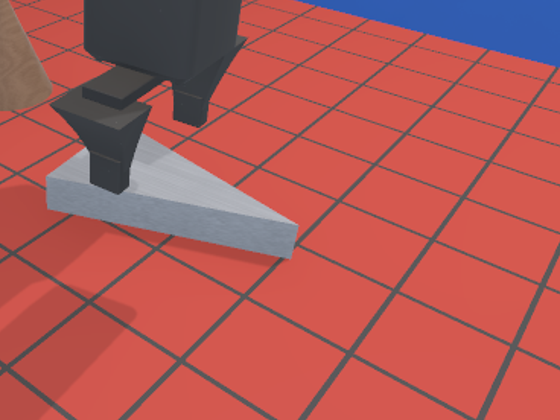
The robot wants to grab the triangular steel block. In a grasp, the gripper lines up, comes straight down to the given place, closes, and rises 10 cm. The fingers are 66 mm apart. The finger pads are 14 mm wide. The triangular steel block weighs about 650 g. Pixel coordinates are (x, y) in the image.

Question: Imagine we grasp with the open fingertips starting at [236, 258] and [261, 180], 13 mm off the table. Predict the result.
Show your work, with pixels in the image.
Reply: Way in: clear.
The fingers overlap it by 7 mm from their tips.
Width at the pads: 18 mm
Once gripped, the pads press on it about 15° from head-on.
Weight: about 650 g
Center of mass: [148, 186], 55 mm horizontally from the middle of where it's gripped
That's more twist than the pads can resist.
Answer: It swings in the fingers, since they grip too far from its center of mass.
